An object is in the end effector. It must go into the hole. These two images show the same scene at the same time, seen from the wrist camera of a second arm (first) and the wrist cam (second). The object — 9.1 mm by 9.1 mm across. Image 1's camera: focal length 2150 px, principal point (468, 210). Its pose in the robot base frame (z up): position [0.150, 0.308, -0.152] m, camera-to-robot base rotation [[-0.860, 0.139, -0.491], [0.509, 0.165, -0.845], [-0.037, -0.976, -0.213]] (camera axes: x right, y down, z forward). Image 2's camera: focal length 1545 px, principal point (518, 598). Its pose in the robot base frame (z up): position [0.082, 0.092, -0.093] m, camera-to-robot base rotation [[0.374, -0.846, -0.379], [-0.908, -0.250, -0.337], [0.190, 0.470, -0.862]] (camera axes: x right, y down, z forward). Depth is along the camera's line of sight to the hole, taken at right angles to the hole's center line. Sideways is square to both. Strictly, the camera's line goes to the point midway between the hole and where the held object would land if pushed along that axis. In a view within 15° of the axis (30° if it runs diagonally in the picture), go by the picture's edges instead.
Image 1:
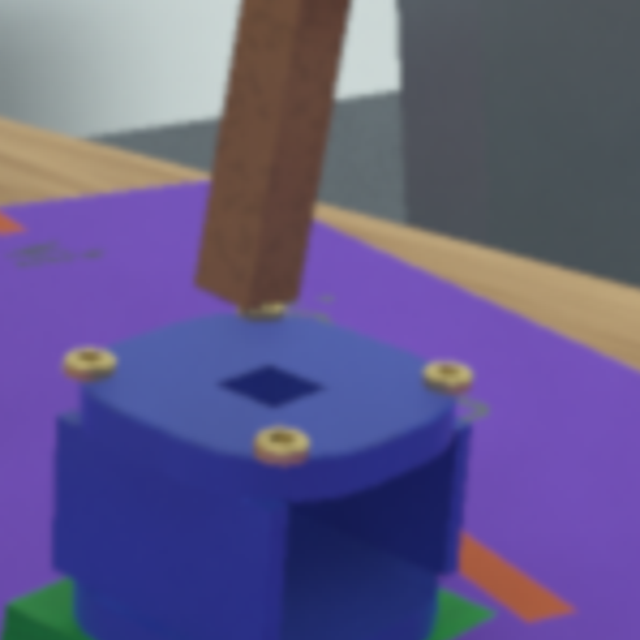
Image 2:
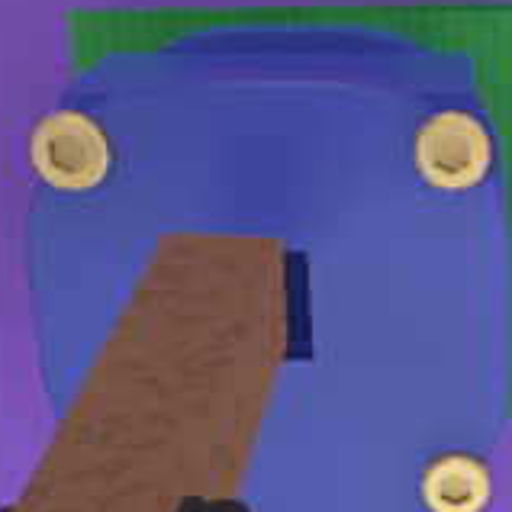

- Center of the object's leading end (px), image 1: (245, 295)
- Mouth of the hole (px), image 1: (271, 386)
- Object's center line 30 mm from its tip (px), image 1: (287, 54)
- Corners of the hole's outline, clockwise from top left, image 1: (213, 384), (269, 364), (328, 387), (273, 409)
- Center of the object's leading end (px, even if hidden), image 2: (228, 287)
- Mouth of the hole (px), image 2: (254, 306)
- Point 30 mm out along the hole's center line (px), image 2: (207, 435)
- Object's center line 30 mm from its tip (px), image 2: (148, 473)
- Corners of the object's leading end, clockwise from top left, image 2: (172, 236), (276, 240), (281, 336), (181, 332)
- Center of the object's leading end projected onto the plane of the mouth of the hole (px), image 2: (247, 241)
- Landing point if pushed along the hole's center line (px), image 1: (239, 398)
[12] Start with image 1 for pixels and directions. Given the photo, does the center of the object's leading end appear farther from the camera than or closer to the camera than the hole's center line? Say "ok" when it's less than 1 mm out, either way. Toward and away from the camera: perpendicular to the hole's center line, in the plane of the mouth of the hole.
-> Closer
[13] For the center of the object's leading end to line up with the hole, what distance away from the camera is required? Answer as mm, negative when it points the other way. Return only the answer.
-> 4.5
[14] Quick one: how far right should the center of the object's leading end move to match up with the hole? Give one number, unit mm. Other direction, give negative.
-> 3.8
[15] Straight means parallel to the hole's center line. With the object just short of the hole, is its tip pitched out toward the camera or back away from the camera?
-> Out toward the camera
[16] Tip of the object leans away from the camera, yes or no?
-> No
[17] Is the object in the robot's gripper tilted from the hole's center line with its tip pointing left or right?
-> Left
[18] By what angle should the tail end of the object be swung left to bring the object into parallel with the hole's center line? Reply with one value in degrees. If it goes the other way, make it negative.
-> 6
